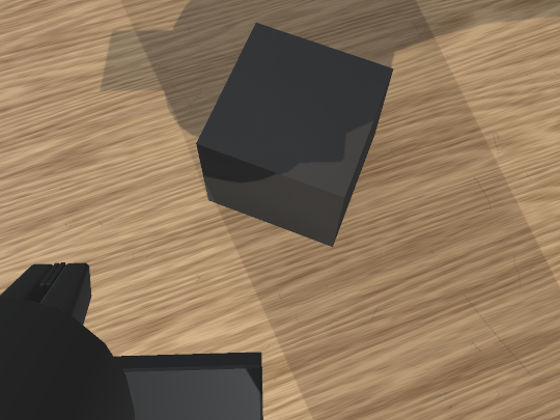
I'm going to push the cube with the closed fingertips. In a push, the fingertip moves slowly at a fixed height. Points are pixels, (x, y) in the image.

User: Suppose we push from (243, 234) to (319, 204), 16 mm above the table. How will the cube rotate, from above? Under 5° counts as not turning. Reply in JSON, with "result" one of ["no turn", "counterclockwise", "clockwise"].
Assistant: {"result": "counterclockwise"}
